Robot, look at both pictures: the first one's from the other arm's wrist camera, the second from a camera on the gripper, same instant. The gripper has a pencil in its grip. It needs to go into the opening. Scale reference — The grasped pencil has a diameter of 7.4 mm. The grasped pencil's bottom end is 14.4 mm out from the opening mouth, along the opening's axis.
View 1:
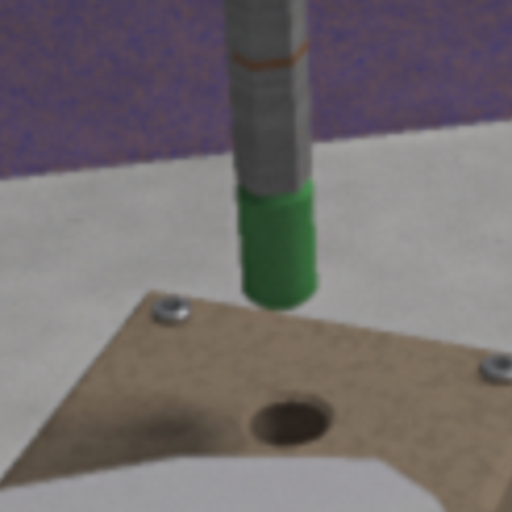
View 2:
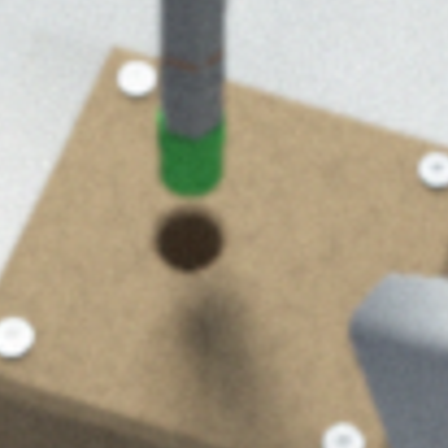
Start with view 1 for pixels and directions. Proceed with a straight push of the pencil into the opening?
Yes. It's lined up and straight, so slide it straight in.
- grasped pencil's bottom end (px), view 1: (280, 296)
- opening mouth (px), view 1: (287, 418)
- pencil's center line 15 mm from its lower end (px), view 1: (272, 158)
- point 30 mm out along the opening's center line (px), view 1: (273, 152)
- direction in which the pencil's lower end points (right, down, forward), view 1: [0.03, 0.80, 0.61]
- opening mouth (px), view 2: (189, 239)
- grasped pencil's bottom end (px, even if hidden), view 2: (191, 175)
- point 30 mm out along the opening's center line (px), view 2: (190, 96)
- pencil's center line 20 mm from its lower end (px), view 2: (191, 74)
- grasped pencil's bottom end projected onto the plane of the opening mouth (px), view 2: (190, 239)
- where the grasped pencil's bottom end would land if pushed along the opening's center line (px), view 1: (287, 418)
